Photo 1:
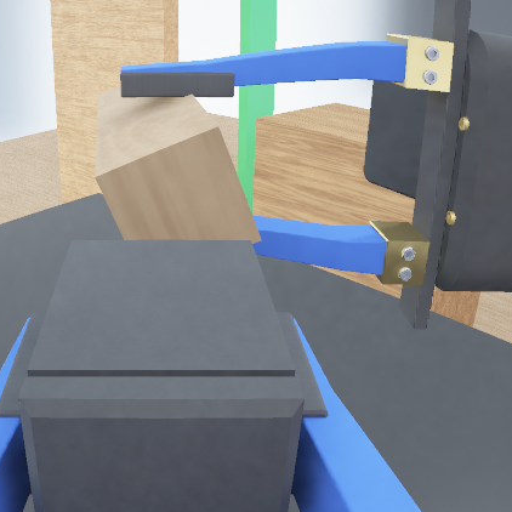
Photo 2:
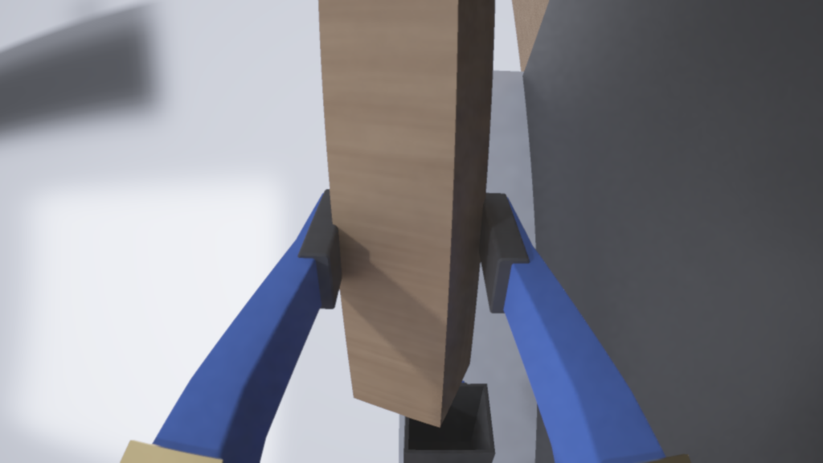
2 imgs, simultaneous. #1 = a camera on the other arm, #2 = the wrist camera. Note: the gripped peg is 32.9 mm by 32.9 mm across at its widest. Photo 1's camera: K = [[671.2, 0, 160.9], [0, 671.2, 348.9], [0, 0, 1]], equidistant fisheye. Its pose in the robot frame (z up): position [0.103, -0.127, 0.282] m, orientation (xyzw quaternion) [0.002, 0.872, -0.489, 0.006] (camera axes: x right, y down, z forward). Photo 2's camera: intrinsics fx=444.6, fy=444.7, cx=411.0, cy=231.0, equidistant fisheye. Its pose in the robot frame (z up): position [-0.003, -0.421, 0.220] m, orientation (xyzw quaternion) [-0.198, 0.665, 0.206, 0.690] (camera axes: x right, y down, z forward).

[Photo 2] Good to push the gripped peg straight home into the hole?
No. Swing the gripped peg's rear end 5 degrees to the near side, pivoting on its leading end. Twist it 22 degrees counterclockwise, as seen from its rear end. Move the gripped peg 14.9 mm right and 6.3 mm to the far side. Then guide it straight in.
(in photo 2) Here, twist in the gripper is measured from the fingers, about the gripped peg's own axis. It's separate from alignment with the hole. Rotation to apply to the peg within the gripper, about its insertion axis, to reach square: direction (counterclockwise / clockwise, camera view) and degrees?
counterclockwise, 22°
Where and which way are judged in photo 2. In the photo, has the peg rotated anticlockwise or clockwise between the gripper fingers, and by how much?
It has rotated 22° clockwise between the fingers.
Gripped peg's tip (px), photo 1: (181, 209)
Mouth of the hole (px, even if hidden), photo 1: (161, 319)
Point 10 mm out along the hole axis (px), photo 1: (161, 300)
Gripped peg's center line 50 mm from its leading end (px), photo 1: (164, 160)
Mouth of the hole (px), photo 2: (448, 416)
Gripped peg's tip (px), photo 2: (414, 381)
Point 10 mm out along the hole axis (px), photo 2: (450, 403)
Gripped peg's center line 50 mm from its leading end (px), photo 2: (414, 268)
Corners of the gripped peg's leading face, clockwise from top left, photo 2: (392, 342), (470, 363), (440, 427), (353, 397)
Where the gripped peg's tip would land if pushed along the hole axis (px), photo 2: (412, 425)
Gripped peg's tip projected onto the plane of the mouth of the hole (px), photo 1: (185, 254)
